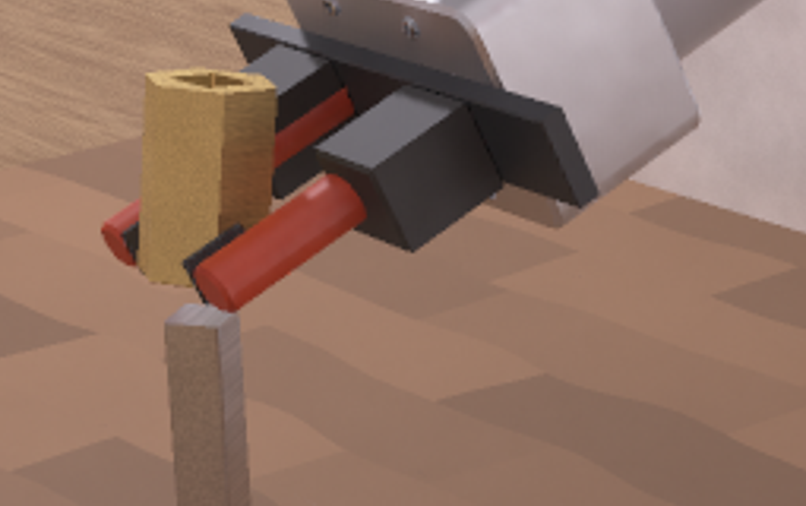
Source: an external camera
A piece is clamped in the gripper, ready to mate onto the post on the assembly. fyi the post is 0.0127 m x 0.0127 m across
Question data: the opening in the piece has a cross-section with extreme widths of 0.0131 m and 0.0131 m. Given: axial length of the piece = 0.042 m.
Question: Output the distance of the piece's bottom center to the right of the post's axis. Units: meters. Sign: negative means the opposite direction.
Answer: 0.0007
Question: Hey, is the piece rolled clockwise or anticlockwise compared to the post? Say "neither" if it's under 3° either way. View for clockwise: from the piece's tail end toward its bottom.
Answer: clockwise
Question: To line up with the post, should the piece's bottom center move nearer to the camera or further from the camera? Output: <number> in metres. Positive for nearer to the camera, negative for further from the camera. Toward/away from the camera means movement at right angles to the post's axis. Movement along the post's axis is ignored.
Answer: 0.0019
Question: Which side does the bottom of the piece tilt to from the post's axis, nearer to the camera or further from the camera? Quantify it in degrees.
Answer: 4.7° nearer
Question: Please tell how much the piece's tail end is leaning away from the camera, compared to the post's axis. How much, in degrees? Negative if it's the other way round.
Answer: 4.7
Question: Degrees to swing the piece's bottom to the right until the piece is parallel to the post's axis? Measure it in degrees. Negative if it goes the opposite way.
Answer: 6.3
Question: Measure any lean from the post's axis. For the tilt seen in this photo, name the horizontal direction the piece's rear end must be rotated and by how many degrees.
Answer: Left, 6.3°
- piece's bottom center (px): [201, 274]
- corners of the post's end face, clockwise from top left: [162, 323], [185, 303], [240, 307], [217, 327]
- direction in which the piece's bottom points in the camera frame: [-0.07, 0.97, 0.25]
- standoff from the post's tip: 0.0086 m
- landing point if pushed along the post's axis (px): [204, 312]
